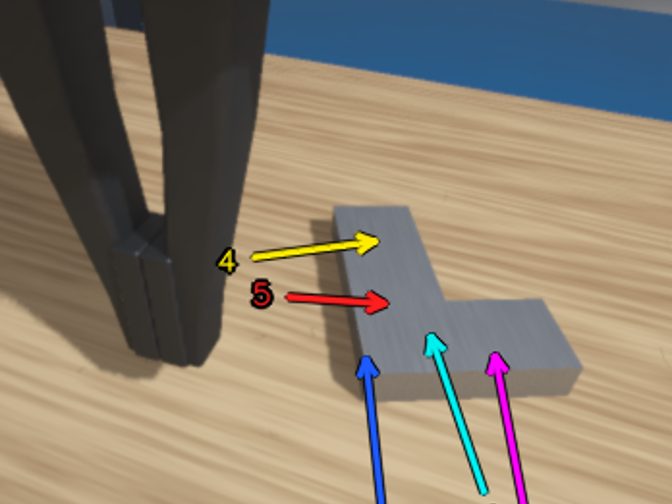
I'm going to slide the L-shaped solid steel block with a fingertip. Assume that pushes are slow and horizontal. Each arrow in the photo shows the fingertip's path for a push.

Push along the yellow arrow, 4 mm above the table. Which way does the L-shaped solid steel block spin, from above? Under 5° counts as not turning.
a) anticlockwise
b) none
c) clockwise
c
